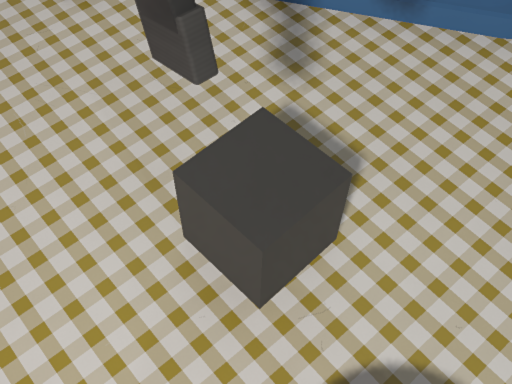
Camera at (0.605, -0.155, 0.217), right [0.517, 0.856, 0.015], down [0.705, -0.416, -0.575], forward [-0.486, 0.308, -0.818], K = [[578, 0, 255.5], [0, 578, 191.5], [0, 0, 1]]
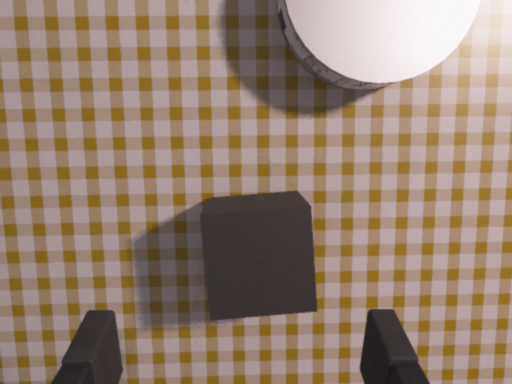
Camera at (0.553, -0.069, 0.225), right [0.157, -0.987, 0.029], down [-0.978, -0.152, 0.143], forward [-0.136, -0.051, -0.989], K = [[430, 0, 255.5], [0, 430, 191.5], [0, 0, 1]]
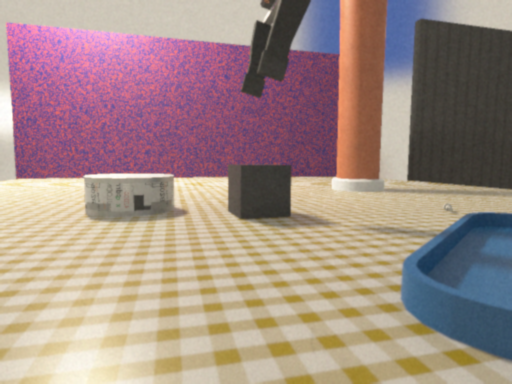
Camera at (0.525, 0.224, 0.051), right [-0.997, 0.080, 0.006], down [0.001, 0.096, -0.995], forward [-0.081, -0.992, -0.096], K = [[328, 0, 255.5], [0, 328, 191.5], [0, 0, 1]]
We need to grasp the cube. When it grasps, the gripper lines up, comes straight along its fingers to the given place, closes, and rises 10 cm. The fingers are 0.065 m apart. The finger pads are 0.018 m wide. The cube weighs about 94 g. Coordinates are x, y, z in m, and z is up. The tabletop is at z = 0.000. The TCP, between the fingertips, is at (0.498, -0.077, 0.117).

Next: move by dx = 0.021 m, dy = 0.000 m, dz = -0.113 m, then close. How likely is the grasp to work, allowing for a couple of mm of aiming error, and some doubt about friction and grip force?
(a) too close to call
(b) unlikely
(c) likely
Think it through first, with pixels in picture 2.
Open fingertips: (185, 197) and (310, 198)
Their height above the table: 0.004 m
Way in: clear.
The fingers overlap it by 0.047 m from their tips.
Width at the pads: 0.047 m
Once gripped, the pads press on it head-on.
Weight: about 94 g
Center of mass: (257, 249)
The pads can hold that.
Answer: c

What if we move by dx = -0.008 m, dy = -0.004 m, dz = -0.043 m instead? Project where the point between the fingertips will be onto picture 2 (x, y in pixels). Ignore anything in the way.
(249, 305)

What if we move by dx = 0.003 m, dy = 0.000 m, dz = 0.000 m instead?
(244, 330)

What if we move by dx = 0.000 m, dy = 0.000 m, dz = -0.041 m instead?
(242, 285)

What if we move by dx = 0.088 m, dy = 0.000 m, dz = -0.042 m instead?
(282, 37)
